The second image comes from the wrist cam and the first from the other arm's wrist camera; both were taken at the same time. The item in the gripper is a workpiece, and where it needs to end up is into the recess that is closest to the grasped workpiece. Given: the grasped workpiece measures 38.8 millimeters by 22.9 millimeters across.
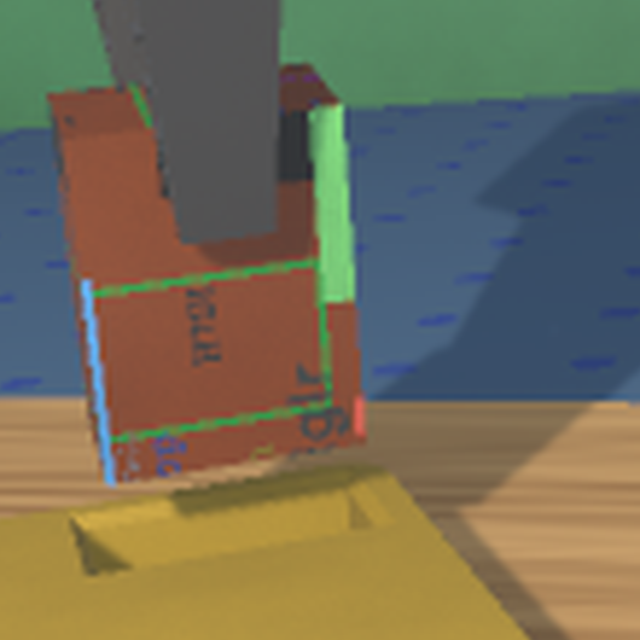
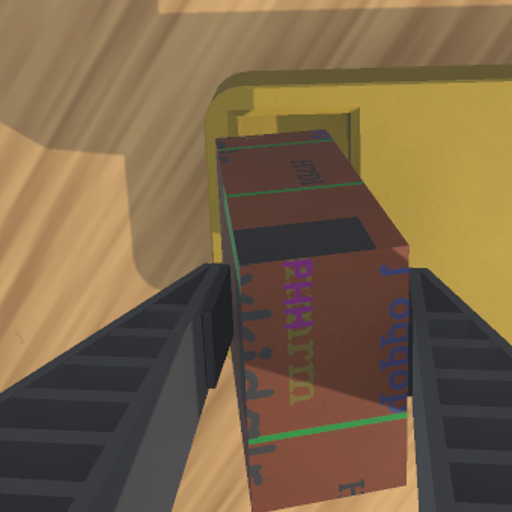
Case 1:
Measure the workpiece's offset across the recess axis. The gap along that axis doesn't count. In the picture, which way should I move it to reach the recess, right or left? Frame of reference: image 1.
left
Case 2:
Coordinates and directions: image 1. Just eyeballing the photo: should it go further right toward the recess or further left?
It should go further left.
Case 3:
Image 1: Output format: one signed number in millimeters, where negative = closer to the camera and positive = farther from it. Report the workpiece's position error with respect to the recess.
5
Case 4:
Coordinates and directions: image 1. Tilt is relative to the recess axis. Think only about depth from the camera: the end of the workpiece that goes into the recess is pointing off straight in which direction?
Away from the camera
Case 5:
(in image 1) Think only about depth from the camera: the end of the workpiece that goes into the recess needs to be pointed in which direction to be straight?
Toward the camera
